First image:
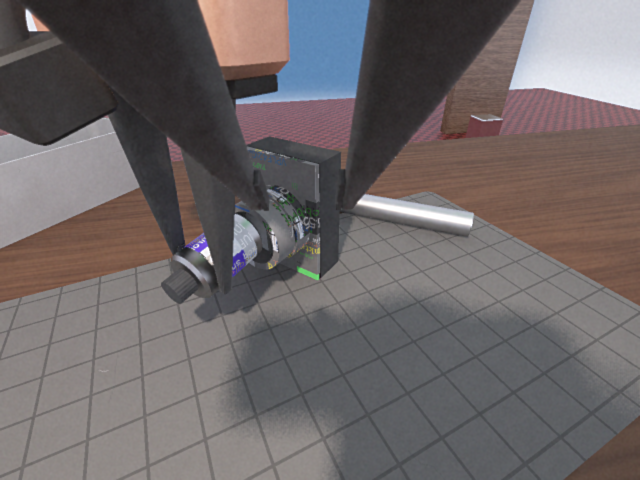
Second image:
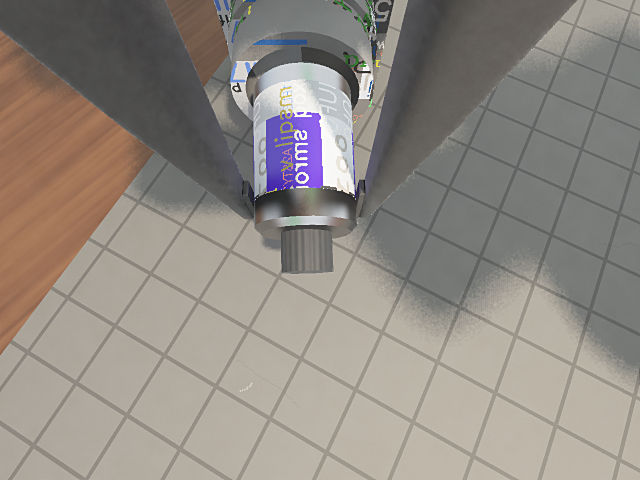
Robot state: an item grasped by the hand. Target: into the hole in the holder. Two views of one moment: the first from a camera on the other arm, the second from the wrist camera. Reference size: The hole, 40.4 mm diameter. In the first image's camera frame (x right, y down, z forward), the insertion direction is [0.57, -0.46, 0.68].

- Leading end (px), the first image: (245, 232)
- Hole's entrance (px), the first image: (251, 238)
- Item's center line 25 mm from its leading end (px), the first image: (218, 255)
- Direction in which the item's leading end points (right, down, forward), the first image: [0.54, -0.57, 0.62]
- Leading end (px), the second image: (302, 91)
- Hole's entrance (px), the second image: (303, 96)
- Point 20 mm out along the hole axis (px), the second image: (303, 145)
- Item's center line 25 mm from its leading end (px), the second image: (304, 162)
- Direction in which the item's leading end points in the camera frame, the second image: [-0.03, -0.99, 0.14]
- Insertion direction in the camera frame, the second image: [-0.01, -0.97, 0.26]
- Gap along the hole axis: 4.0 mm
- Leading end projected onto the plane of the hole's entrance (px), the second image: (302, 81)
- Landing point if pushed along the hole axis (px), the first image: (249, 230)
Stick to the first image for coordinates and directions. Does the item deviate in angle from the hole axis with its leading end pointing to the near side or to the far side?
Near side
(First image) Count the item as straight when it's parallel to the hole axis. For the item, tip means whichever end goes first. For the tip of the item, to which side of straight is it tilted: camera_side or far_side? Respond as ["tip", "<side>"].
["tip", "camera_side"]
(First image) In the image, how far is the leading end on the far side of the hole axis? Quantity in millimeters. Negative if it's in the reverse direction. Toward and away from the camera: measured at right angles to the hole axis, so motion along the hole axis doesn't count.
-4.3
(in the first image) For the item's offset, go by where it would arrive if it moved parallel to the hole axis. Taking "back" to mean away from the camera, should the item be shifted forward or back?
back
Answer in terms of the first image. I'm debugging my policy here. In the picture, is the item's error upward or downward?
Upward
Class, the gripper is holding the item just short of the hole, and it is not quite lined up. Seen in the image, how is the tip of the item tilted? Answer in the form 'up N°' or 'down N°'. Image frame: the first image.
up 6°
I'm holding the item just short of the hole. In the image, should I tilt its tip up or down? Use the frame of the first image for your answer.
Down
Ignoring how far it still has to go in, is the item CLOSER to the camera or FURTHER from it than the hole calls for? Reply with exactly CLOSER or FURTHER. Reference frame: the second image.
CLOSER
